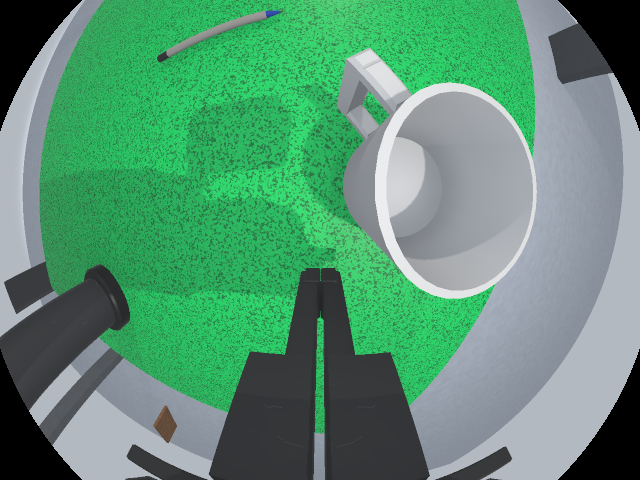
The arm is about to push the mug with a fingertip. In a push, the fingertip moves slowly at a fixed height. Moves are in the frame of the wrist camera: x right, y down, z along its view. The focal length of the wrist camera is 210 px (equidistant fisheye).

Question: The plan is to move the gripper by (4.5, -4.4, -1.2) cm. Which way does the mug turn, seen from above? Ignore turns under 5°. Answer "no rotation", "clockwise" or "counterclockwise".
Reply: counterclockwise
